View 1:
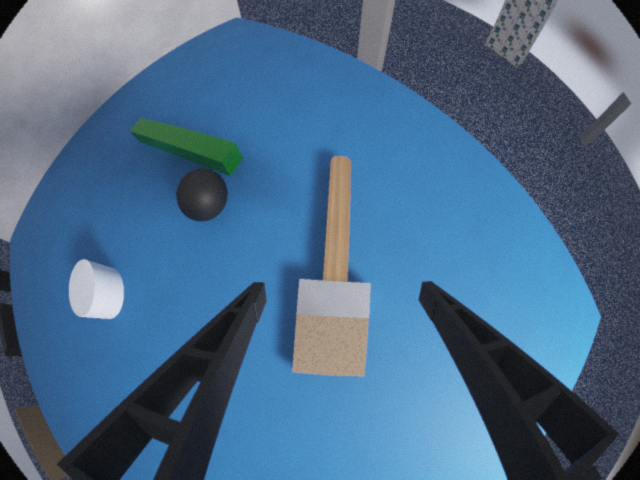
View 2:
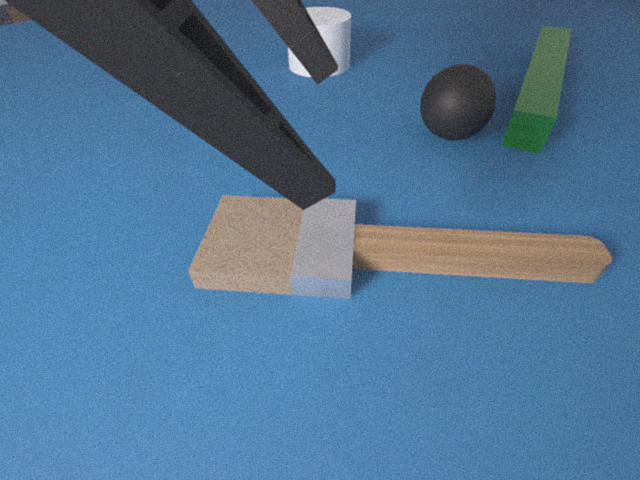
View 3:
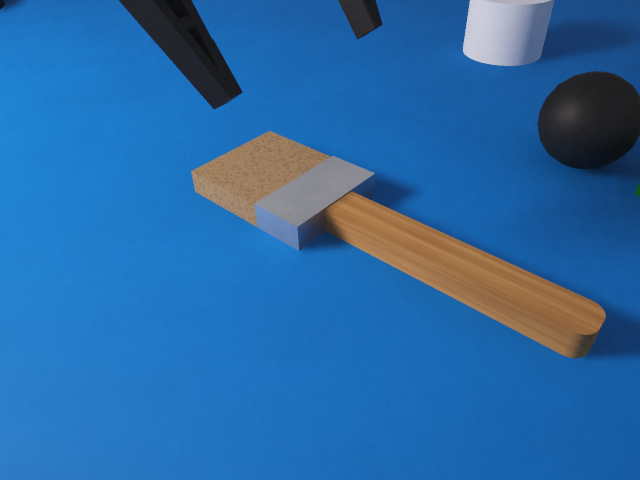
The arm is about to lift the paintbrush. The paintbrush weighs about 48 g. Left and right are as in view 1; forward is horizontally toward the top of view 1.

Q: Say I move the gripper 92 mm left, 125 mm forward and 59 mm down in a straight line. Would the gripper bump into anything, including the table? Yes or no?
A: Yes
